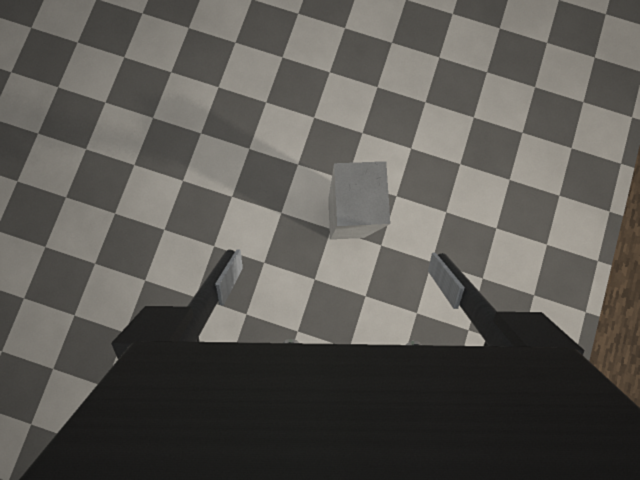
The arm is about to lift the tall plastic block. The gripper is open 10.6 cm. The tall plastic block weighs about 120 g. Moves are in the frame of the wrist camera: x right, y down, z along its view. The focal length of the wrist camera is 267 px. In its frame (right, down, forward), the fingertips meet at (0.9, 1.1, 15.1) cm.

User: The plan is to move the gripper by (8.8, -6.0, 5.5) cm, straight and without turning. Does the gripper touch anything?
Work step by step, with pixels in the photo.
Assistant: Path of the gripper's tip: (335, 260) to (446, 176)
Height above the table: 11.6 cm to 6.7 cm
After 7.3 cm, a finger hits the tall plastic block at (334, 193).
Answer: Yes.

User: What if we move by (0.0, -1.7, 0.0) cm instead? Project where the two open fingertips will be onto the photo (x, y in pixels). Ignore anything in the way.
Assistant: (241, 229) and (428, 232)

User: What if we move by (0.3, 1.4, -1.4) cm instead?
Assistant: (239, 288) and (445, 292)

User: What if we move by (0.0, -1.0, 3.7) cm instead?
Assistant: (257, 240) and (407, 242)

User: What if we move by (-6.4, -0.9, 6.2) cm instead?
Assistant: (184, 242) and (317, 244)
